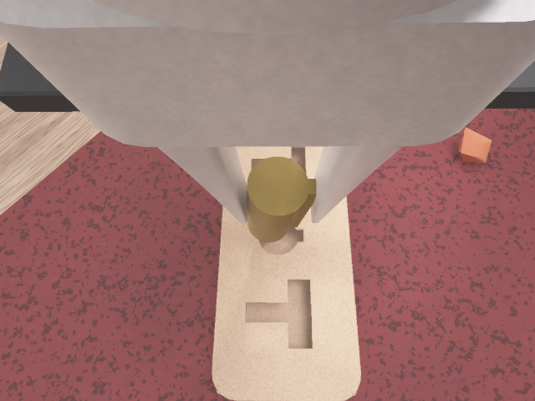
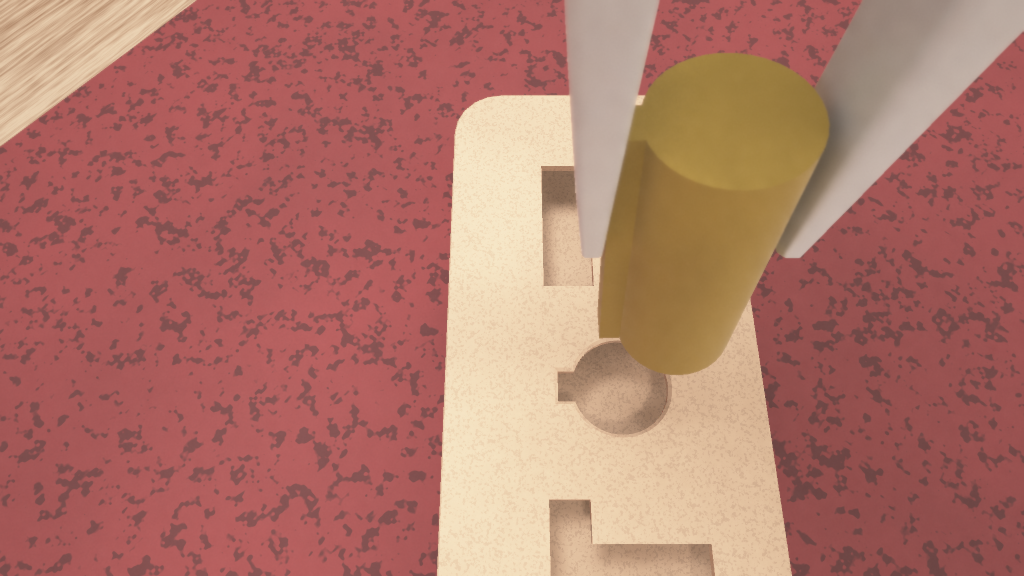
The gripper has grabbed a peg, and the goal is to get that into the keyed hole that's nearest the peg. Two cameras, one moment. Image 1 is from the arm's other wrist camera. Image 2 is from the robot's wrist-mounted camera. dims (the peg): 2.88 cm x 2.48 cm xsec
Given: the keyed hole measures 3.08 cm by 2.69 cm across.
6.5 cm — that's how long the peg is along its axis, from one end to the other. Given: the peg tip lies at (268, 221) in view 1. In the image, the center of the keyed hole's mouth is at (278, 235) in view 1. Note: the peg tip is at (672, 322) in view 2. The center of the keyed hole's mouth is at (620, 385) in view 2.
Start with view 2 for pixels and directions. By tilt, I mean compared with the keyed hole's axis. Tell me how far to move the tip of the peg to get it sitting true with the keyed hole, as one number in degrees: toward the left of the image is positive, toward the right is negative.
5°
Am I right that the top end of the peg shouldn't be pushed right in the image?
No
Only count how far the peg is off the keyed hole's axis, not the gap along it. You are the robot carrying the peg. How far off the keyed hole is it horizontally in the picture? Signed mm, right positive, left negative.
+5.4 mm
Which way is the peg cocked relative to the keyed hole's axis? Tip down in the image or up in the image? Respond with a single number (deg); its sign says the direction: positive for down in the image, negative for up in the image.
+6
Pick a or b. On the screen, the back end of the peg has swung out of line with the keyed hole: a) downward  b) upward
b
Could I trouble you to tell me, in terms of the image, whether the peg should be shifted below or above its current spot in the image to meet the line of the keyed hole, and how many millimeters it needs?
Below, 4.0 mm
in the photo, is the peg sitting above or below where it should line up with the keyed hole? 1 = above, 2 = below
1
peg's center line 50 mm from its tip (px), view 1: (275, 196)
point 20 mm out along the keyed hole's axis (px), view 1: (278, 226)
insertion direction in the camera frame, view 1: [0.02, 0.39, 0.92]
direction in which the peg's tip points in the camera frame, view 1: [-0.06, 0.28, 0.96]
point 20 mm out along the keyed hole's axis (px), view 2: (632, 365)
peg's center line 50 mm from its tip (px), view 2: (713, 183)
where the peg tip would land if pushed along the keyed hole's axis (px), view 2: (639, 371)
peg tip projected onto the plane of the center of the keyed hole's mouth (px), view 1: (270, 240)
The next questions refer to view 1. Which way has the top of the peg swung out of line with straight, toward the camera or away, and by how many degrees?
Toward the camera, 7°
